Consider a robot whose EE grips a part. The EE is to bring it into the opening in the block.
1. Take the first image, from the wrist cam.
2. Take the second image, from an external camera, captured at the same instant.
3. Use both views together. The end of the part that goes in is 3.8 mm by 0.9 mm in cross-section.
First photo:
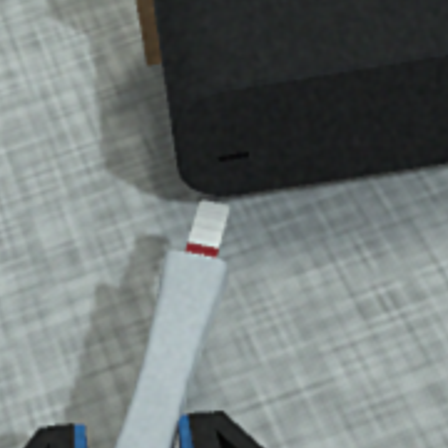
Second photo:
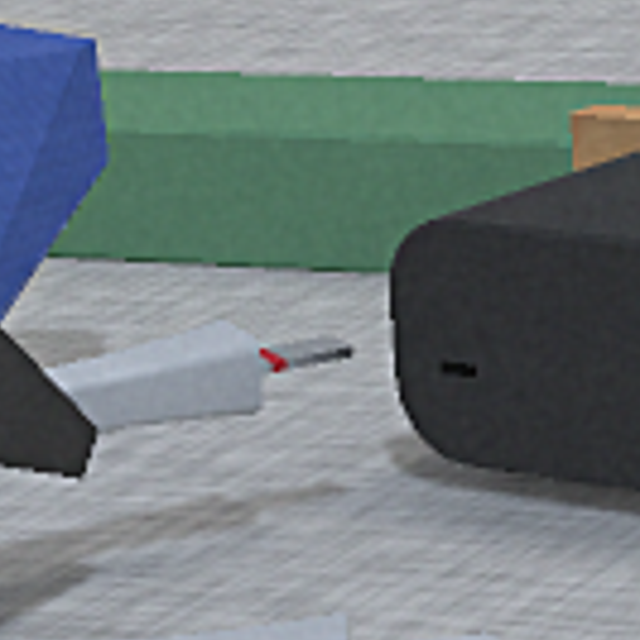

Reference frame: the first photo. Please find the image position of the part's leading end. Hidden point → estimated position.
x=215, y=204
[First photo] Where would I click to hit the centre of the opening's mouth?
x=233, y=157
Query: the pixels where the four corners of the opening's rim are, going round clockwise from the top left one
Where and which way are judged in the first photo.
x=218, y=156, x=248, y=151, x=249, y=157, x=218, y=162
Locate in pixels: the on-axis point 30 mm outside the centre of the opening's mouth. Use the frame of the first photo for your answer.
x=270, y=352
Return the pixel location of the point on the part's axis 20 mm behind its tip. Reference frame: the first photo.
x=175, y=341
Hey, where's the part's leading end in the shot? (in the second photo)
x=344, y=345
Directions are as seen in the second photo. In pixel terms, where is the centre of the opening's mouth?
x=458, y=369
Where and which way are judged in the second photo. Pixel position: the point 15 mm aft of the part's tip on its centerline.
x=187, y=377
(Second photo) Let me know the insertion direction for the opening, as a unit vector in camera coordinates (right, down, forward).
[0.71, -0.20, 0.67]
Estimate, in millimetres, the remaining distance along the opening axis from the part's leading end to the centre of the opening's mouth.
11 mm
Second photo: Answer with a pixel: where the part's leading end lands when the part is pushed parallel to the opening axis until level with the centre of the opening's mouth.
x=422, y=317
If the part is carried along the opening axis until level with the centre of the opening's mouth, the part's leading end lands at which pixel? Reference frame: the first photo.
x=204, y=140
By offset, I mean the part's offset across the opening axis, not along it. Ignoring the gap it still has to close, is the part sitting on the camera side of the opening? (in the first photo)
Yes
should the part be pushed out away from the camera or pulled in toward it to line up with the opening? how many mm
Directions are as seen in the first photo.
pushed out away from the camera, 4 mm
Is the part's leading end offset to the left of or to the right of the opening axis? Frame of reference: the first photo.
Left
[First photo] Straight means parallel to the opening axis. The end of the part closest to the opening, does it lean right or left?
It leans right.
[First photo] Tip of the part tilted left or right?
Right
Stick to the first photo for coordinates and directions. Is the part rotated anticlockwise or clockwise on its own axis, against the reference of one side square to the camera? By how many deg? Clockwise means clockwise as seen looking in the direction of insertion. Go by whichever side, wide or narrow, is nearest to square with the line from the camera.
Can't tell exactly from this view: probably between 5° clockwise and 28° anticlockwise. A closer look or another angle would help.
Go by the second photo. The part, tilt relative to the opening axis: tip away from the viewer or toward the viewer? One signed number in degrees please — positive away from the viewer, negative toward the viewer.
-19
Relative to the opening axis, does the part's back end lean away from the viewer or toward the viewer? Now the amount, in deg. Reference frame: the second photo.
Away, 19°
